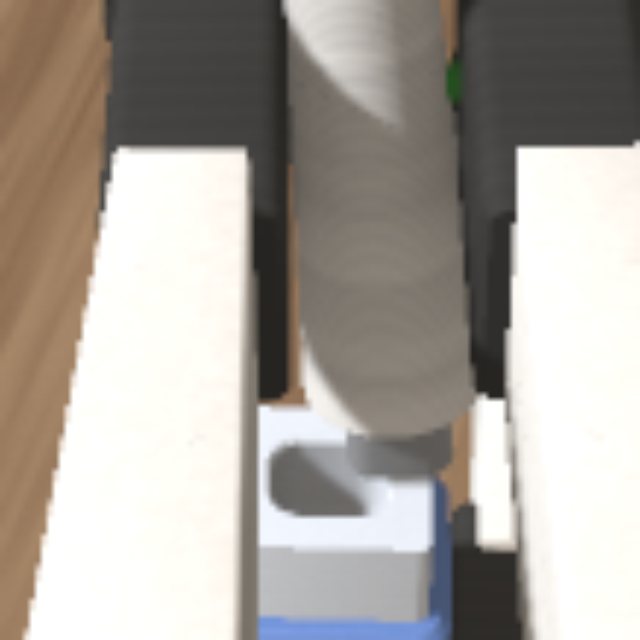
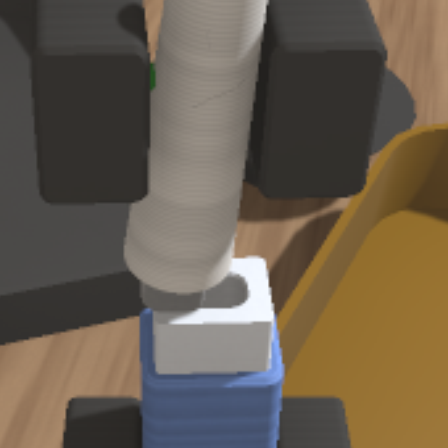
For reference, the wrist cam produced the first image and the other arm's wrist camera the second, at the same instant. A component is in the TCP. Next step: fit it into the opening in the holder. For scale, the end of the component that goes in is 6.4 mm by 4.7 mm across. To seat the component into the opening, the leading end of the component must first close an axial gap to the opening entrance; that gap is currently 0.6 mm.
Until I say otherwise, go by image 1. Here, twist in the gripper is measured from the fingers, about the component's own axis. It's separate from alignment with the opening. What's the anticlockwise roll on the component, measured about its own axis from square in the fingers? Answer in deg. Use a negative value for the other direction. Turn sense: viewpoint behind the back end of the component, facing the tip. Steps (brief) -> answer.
Across its tip, its midline runs from (347, 454) to (453, 448)
Square in the fingers, that would run from (347, 454) to (453, 448)
So it's rolled about 0°
Final answer: 0
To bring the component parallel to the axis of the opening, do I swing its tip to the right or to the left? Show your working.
Tip at (400, 451)
30 mm back along its center line: (365, 48)
If it were straight, that would be at (418, 93)
The difference has a component of 54.2 px to the left
At about 18.55 px/mm, that's 54.2 / 18.55 = 2.9 mm
Its back end leans asin(2.9 / 30) = 6° that way, so its tip points to the right
Final answer: left
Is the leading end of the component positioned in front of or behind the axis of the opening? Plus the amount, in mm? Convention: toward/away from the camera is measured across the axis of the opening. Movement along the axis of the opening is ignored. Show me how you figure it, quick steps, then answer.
Image 1: tip at (400, 451), opening at (330, 476)
Image 2: tip at (171, 295), opening at (211, 289)
Let g be the gap along the axis, d the offset away from image 1's camera, and s the offset to the right in image 1
s ≈ 4.2 mm
In image 1 it looks 1.6 mm out along the axis: 0.62 g + 0.79 d - 0.02 s = 1.6
In image 2 it looks -0.7 mm out along the axis: 0.77 g - 0.64 d - 0.04 s = -0.7
Solving: g = 0.7 mm, d = 1.6 mm
Final answer: 1.6 mm behind
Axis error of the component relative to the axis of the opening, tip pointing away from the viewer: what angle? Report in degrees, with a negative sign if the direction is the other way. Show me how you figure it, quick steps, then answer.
If it were straight, the component would be seen about 39° from end-on
It's seen about 46° from end-on
Its back end leans 46 - 39 = 7° away from the viewer, so its tip points toward the viewer
Final answer: -7
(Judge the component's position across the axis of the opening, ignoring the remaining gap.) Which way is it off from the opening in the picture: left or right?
Right
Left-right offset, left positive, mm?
-4.2 mm
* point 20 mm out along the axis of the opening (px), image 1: (335, 250)
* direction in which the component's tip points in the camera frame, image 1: [0.09, 0.83, 0.54]
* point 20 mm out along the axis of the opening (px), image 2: (216, 124)
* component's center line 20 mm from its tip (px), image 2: (194, 146)
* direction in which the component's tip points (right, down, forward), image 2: [-0.11, 0.61, 0.79]
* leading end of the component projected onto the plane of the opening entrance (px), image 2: (171, 300)
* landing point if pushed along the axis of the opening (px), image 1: (400, 458)
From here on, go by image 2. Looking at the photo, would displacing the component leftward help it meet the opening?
No
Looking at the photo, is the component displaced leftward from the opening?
Yes
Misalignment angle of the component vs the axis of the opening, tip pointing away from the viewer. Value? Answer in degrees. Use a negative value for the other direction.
7
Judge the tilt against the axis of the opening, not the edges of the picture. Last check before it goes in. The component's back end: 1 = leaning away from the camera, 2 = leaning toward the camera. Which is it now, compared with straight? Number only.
2
